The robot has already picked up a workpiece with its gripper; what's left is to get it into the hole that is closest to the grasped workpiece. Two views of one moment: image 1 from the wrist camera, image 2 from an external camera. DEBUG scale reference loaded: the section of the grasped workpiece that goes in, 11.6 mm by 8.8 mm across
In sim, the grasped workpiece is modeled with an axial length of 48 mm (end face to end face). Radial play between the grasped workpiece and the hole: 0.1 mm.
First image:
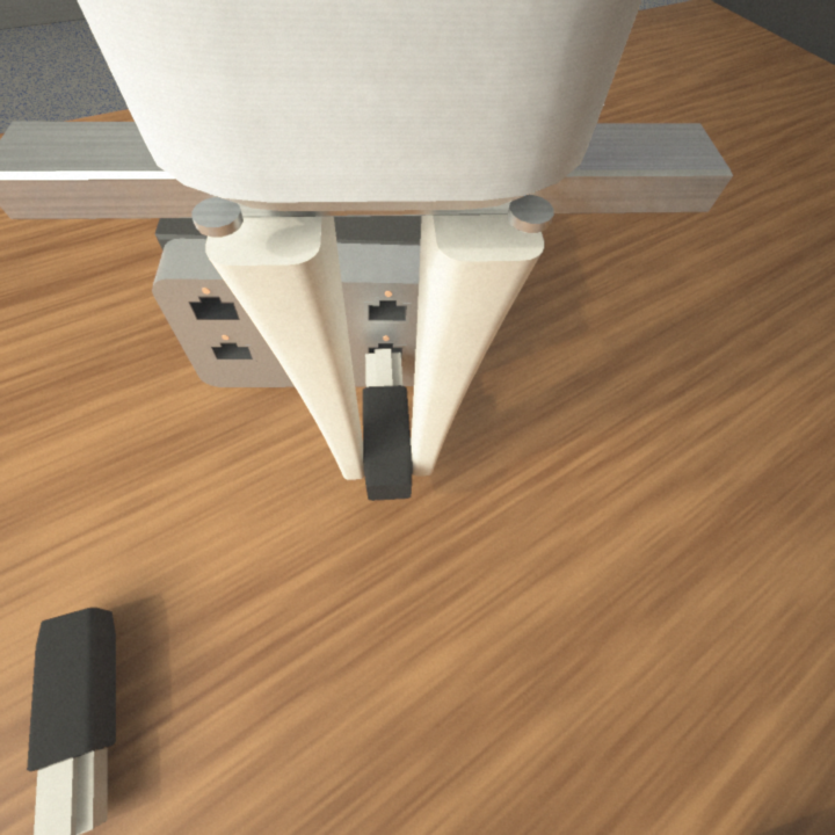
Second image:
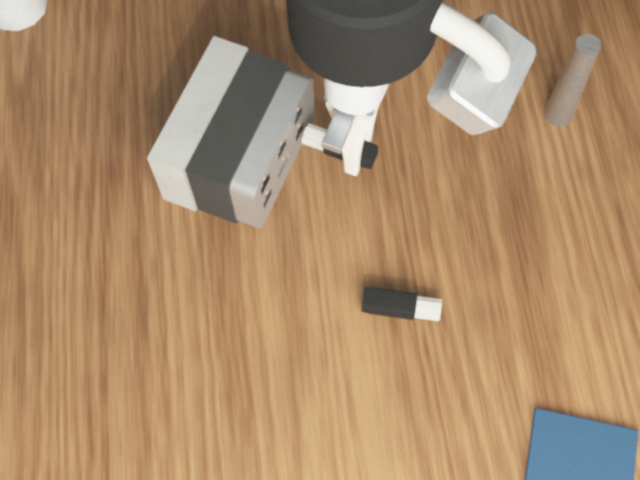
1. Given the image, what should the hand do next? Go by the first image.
Turn the workpiece 3 deg clockwise, as seen from its tail end. Move the workpiece 0.7 mm right and 2.8 mm to the far side. Then push it straight in.
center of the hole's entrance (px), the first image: [385, 353]
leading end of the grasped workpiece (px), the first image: [383, 358]
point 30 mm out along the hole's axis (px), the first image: [388, 429]
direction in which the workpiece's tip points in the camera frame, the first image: [-0.07, -0.87, 0.49]
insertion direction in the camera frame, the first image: [-0.07, -0.87, 0.49]
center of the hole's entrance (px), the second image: [299, 132]
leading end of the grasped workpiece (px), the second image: [305, 133]
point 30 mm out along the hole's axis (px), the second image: [342, 147]
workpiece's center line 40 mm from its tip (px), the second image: [363, 153]
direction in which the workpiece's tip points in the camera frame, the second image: [-0.93, -0.34, 0.17]
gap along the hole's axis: 4.5 mm
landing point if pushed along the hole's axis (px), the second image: [298, 131]
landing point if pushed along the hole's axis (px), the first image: [382, 348]
